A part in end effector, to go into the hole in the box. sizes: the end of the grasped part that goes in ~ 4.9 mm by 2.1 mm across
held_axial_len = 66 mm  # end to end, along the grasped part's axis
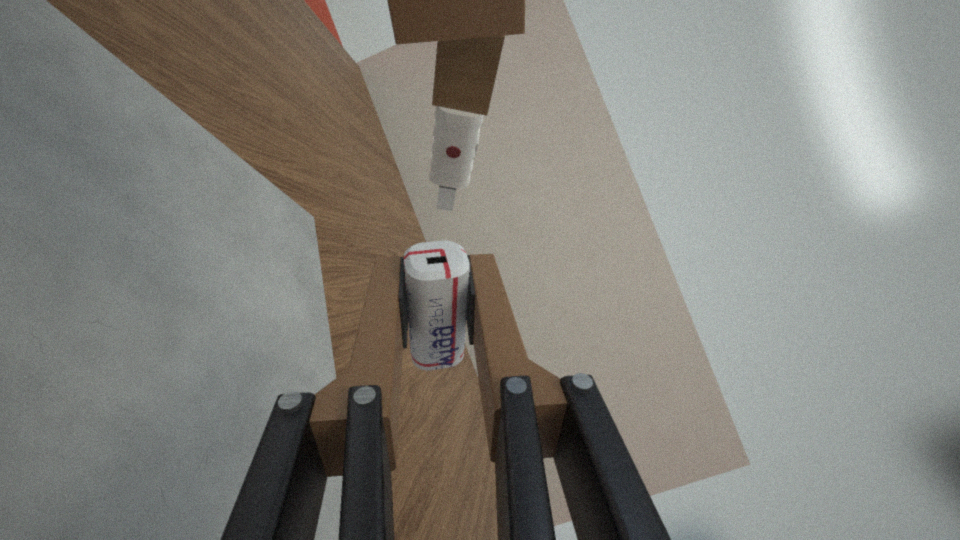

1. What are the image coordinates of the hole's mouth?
(436, 260)

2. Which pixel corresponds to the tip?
(444, 208)

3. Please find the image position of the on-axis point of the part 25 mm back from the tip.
(454, 146)

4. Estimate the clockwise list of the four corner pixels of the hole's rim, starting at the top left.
(426, 258), (445, 256), (446, 261), (428, 263)

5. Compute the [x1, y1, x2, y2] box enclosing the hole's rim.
[426, 256, 446, 263]

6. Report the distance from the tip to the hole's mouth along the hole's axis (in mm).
11.0

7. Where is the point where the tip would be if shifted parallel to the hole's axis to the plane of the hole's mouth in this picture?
(444, 237)

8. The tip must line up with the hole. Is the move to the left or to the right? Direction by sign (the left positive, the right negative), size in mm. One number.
+2.3

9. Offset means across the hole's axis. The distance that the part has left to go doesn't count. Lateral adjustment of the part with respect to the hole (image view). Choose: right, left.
Left

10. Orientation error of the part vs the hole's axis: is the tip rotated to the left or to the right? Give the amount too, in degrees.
5 deg left

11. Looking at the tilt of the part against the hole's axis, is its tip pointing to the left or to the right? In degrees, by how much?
5 deg left

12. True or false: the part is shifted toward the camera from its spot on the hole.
False

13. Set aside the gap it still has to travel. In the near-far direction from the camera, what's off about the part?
It's too far from the camera.

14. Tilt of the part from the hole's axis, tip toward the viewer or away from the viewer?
Away

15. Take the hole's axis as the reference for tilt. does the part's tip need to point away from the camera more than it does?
no

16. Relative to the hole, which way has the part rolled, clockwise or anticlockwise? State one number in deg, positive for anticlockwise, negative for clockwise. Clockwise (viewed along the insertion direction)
-16

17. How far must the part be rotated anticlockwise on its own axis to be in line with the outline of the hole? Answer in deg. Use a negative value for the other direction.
+16
